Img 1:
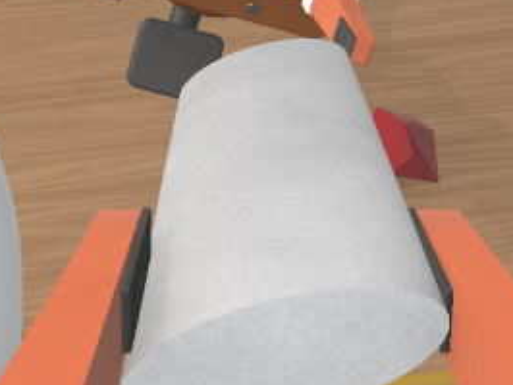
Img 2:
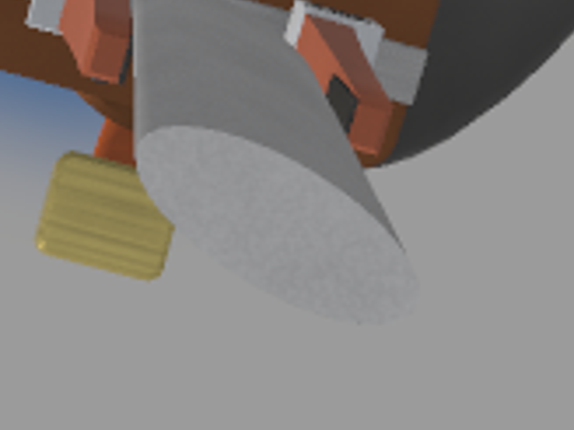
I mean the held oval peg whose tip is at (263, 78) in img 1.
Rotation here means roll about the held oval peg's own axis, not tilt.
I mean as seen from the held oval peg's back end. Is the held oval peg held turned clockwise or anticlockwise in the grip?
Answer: anticlockwise
